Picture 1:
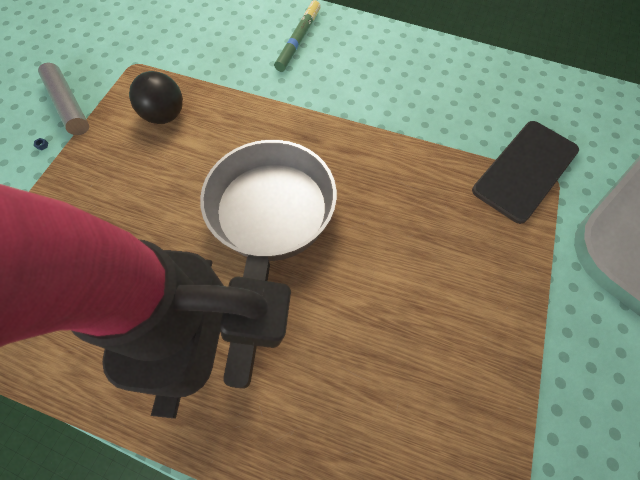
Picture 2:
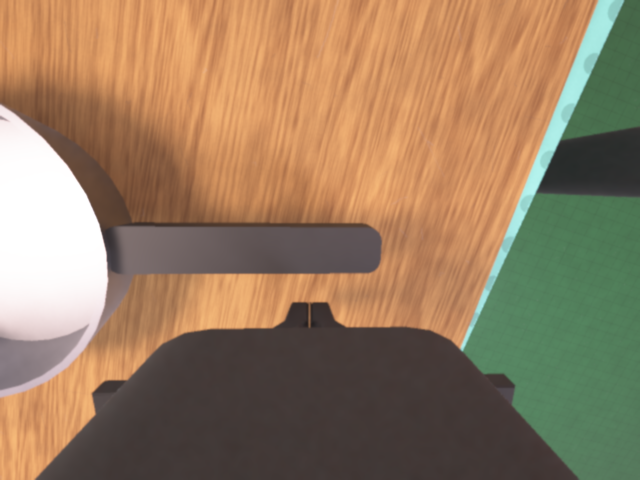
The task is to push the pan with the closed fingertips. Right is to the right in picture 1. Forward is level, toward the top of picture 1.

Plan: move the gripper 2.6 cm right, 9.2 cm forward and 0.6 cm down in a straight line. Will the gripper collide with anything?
Yes
